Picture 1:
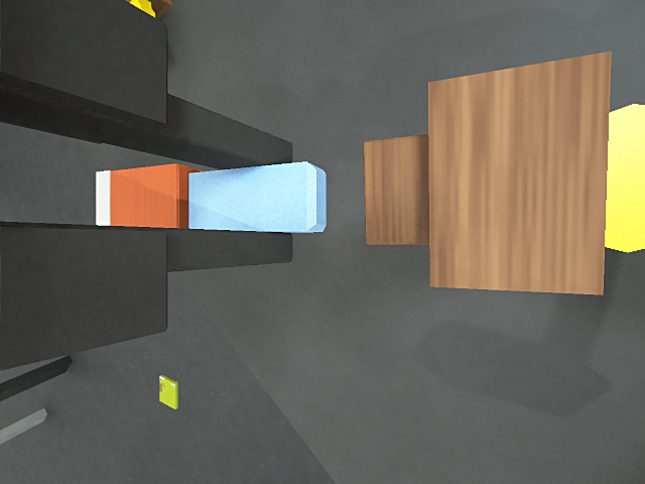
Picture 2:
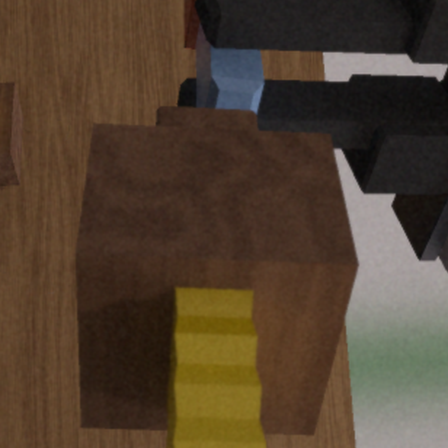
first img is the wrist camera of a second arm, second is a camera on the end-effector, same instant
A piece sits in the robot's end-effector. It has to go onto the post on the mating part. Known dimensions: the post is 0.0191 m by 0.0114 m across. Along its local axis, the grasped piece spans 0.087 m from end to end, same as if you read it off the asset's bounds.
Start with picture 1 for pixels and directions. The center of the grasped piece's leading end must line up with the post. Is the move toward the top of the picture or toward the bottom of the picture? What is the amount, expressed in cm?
0.03 cm down
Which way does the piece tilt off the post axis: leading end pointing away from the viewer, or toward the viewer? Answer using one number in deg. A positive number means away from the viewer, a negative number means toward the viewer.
0
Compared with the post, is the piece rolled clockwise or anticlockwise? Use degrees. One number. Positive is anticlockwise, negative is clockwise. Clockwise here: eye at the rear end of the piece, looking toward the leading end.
5
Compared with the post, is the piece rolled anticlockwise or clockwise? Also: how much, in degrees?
5° anticlockwise
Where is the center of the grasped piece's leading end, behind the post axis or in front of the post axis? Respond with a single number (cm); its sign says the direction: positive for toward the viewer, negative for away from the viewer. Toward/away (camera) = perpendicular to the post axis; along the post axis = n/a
-0.63
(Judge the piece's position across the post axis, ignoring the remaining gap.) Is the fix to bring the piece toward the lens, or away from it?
Toward the lens, 6.3 mm.
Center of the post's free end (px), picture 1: (321, 198)
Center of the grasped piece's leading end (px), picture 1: (373, 194)
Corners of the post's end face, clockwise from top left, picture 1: (316, 169), (326, 174), (326, 225), (316, 223)
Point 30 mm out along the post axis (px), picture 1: (429, 192)
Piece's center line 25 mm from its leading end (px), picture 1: (466, 189)
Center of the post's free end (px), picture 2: (230, 119)
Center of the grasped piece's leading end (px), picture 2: (202, 160)
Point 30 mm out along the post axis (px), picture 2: (236, 215)
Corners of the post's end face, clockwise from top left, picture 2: (219, 89), (253, 93), (240, 148), (207, 144)
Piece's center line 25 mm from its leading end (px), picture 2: (204, 248)
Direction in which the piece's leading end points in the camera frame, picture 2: [0.00, -0.62, 0.78]
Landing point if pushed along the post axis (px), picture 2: (201, 120)
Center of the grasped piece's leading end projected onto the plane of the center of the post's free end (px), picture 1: (329, 197)
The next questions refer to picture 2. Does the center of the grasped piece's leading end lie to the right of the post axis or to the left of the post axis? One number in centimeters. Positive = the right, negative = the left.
-0.63
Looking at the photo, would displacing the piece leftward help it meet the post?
No
